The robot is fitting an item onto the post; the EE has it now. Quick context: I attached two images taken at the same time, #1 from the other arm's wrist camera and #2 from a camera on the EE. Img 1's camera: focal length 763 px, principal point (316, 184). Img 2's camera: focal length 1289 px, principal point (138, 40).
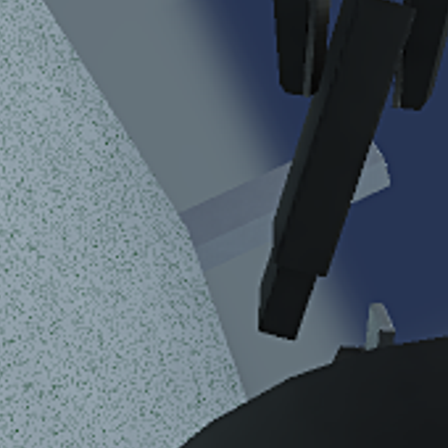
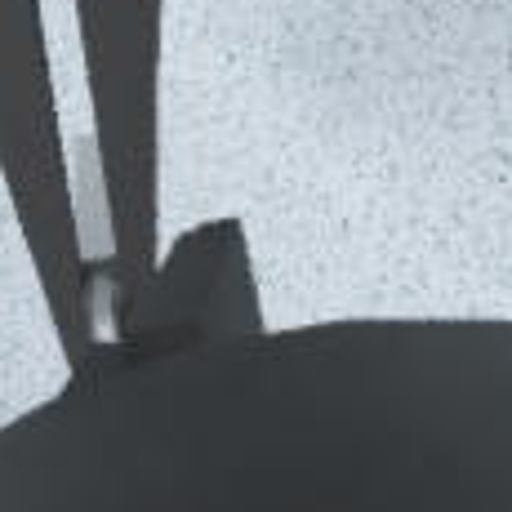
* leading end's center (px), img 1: (276, 312)
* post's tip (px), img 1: (382, 313)
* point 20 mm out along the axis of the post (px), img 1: (392, 227)
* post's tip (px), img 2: (112, 366)
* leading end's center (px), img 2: (232, 278)
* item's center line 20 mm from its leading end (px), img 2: (220, 313)
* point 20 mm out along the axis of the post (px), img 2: (116, 418)
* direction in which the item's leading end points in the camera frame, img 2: [0.17, -0.10, 0.98]
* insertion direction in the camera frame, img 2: [-0.05, -0.18, 0.98]
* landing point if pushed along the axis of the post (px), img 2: (231, 274)
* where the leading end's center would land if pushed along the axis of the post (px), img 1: (275, 322)

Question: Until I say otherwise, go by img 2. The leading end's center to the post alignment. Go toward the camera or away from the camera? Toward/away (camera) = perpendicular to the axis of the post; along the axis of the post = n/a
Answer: away

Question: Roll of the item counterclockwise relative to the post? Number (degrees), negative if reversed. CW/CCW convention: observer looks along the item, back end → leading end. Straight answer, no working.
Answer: 2

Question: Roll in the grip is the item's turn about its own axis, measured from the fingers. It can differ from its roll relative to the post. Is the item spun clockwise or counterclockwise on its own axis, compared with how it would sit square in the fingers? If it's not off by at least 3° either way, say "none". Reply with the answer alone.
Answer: counterclockwise

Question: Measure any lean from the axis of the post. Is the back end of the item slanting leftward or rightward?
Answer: It slants leftward.

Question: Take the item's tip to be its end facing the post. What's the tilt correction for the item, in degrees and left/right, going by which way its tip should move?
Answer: 11° left

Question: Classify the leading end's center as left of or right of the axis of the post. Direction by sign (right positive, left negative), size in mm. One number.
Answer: 24.0

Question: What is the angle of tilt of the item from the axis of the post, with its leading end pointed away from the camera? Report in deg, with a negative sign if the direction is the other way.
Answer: 7

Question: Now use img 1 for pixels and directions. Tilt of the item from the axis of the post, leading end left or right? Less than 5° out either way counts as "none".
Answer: left
